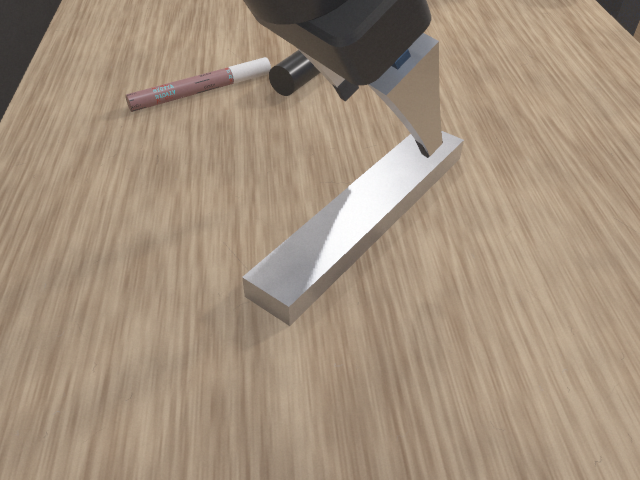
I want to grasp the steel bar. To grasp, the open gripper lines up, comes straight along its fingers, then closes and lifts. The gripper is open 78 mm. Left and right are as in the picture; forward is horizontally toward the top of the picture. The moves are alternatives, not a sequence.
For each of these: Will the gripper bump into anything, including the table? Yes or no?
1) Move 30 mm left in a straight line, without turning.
No
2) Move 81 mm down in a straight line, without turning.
Yes
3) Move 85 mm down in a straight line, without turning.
Yes
